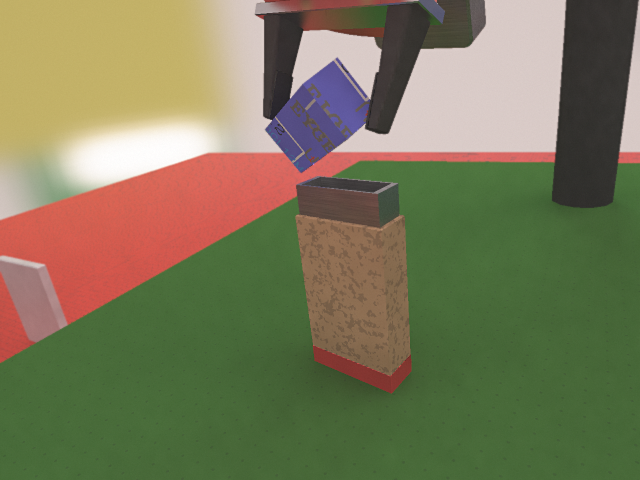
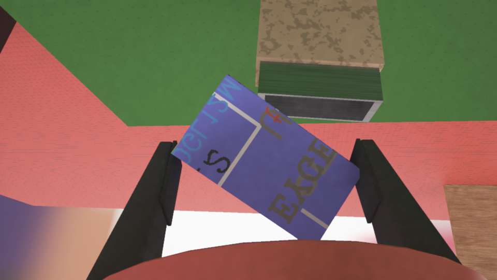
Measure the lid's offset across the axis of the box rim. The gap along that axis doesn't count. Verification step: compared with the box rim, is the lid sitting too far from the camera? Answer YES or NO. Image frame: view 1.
YES
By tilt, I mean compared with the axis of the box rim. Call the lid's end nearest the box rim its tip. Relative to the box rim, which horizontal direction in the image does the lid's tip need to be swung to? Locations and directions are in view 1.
Left
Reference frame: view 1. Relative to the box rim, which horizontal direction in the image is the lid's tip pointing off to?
Right
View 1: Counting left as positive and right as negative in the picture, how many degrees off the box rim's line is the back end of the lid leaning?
34°
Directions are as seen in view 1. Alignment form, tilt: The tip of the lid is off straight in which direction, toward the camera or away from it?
The tip is off straight by 7° toward the camera.
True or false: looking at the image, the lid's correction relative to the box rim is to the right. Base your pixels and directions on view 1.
True
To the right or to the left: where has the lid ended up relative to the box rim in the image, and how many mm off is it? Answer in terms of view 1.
To the left, 2.1 mm
